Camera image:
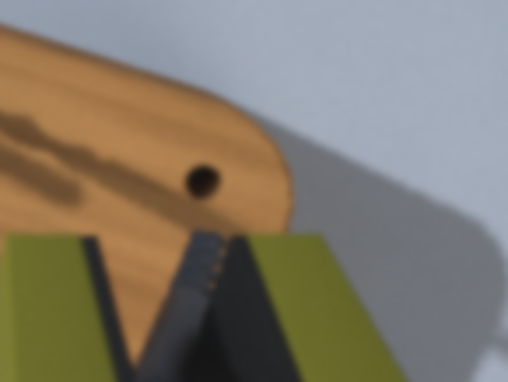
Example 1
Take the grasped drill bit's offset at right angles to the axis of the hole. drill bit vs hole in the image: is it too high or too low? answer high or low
low
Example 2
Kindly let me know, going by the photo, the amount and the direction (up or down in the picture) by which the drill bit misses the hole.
Down, 2.4 mm
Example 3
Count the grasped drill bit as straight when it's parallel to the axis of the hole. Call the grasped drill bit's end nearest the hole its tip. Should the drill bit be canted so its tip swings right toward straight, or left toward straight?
Left
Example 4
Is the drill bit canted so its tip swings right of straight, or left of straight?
Right
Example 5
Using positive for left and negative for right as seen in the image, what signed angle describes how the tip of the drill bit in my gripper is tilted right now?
-5.8°
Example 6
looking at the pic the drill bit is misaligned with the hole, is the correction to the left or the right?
to the right
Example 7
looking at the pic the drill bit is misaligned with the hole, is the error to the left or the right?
to the left
